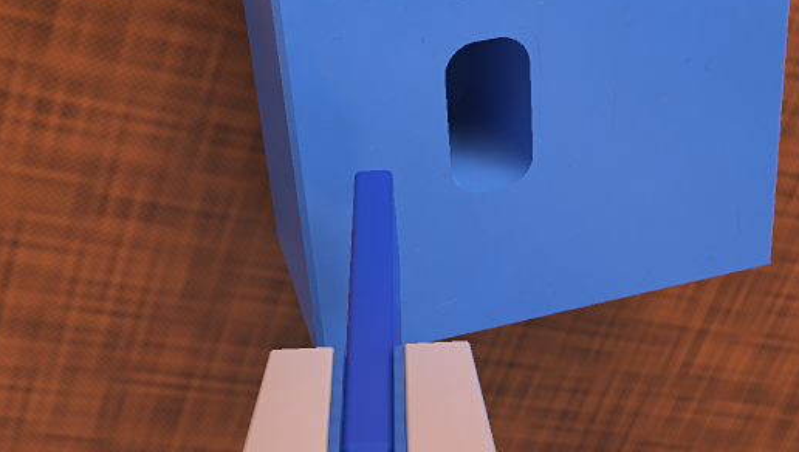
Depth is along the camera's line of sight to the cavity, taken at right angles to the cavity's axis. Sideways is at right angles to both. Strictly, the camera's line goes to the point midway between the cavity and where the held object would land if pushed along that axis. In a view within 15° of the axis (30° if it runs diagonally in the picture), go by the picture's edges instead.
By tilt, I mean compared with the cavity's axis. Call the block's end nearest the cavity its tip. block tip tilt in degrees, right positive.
15
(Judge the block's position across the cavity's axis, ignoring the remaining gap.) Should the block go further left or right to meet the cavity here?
right
